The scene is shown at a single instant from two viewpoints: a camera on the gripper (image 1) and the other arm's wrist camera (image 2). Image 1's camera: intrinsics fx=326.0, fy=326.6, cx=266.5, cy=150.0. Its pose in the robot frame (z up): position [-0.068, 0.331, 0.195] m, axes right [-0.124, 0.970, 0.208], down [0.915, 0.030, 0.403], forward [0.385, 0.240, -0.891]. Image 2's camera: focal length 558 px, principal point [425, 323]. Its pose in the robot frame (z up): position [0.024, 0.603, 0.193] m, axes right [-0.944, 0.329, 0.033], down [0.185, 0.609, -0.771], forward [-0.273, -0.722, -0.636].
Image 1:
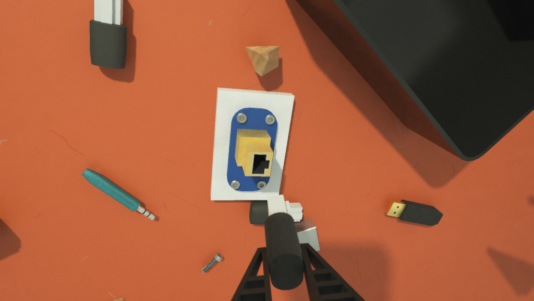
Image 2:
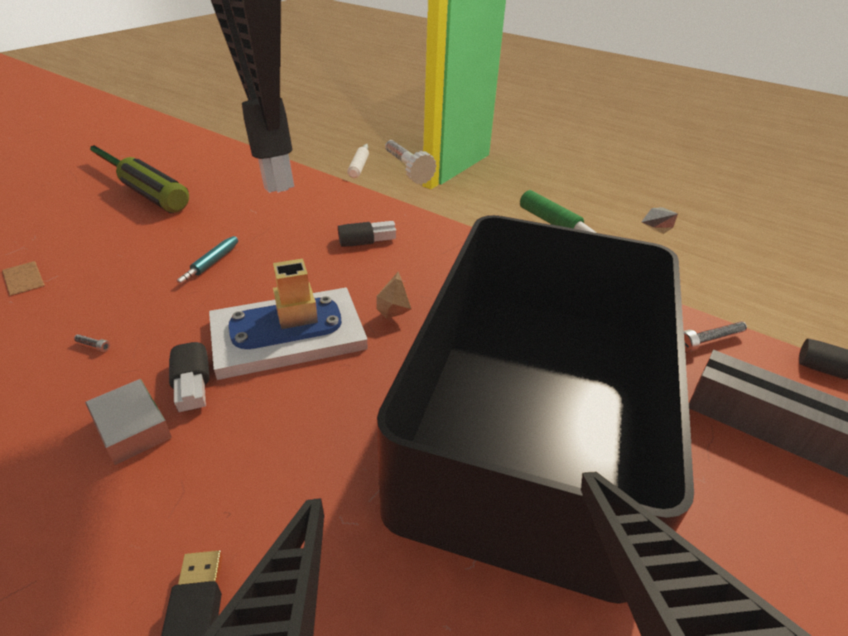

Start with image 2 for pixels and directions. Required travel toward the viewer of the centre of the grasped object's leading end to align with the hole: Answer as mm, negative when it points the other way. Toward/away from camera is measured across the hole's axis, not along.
1
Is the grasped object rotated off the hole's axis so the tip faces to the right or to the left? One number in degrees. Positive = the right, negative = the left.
3.0
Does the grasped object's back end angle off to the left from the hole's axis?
Yes
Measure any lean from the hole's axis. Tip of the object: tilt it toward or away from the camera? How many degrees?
Away, 7.2°
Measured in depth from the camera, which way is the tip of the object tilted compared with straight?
Toward the camera
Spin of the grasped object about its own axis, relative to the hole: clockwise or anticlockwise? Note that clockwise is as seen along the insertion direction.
Anticlockwise
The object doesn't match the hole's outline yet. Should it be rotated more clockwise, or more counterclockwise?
It should be rotated more clockwise.
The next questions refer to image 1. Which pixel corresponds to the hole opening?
[259, 164]
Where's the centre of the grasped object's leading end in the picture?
[275, 206]
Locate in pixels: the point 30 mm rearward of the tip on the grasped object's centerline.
[284, 258]
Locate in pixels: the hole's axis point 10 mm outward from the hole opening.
[262, 172]
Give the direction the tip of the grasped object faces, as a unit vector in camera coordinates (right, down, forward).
[-0.08, -0.43, 0.90]
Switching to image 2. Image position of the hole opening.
[290, 268]
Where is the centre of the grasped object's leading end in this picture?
[279, 187]
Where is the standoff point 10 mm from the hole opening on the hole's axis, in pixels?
[287, 250]
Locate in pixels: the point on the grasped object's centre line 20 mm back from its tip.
[270, 141]
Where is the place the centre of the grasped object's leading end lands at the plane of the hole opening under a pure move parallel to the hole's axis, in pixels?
[290, 267]
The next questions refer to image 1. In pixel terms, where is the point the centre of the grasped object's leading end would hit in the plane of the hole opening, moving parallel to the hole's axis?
[257, 163]
